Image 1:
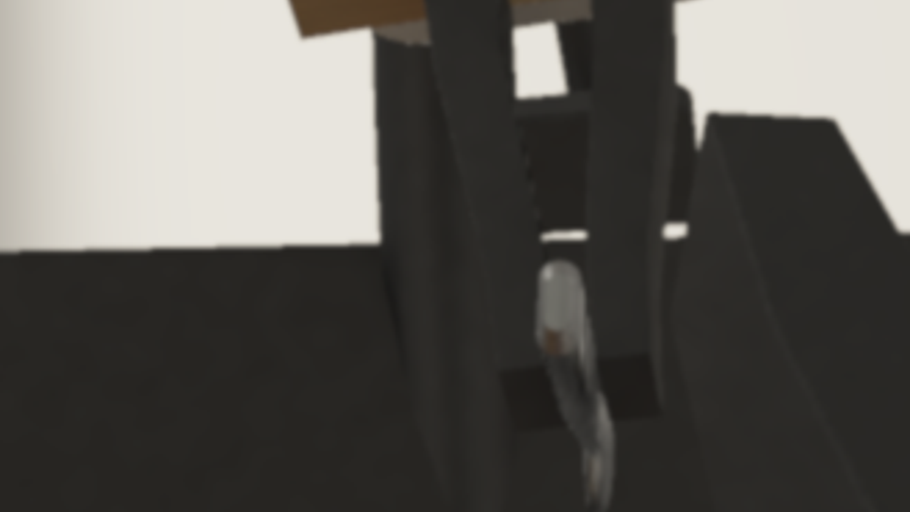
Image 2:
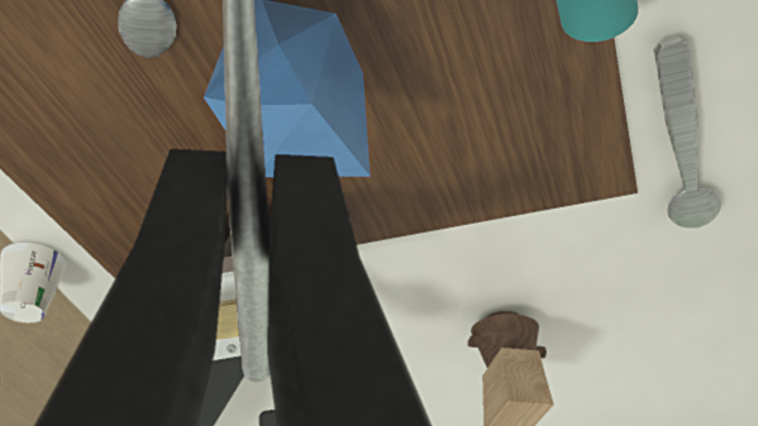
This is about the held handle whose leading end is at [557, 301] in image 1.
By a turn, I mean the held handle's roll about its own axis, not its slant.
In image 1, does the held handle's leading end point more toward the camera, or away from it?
toward
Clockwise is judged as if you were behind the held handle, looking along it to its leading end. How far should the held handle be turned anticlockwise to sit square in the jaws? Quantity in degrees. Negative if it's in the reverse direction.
-9
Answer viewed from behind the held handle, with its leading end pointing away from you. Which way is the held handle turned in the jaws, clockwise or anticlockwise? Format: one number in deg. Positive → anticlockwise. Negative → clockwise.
9
